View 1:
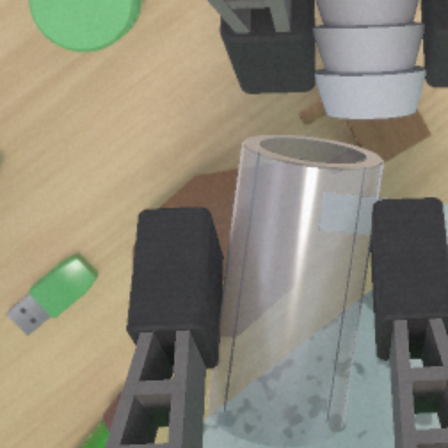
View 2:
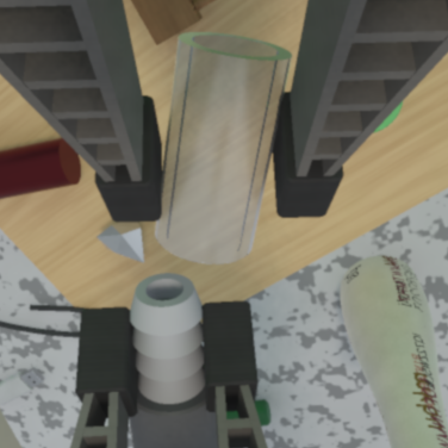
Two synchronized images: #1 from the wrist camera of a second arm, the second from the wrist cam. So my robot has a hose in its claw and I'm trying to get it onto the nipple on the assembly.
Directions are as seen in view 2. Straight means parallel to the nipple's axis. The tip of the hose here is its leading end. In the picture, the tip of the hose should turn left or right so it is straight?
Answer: right
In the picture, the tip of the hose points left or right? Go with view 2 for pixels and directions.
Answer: left
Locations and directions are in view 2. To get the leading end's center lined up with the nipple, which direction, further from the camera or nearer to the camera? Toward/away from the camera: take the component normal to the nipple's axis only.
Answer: Nearer
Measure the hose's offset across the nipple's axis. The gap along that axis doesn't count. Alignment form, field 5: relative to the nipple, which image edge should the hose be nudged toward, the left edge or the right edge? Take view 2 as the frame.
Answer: Left edge
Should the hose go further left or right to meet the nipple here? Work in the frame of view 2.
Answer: left
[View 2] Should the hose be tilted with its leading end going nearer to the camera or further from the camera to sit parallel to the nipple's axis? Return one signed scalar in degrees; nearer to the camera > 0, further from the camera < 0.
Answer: -0.3
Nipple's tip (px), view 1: [371, 112]
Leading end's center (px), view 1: [313, 150]
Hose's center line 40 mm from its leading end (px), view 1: [278, 400]
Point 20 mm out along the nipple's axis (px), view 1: [376, 251]
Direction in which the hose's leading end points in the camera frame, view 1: [0.15, -0.98, -0.11]
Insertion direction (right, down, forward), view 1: [-0.03, -0.99, -0.11]
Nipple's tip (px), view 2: [164, 289]
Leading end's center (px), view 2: [203, 238]
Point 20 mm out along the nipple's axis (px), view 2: [157, 204]
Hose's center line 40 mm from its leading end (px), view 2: [234, 54]
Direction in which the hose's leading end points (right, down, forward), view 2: [-0.15, 0.87, 0.46]
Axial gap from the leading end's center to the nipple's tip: 6.8 mm
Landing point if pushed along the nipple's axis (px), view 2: [204, 264]
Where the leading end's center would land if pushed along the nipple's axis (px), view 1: [311, 105]
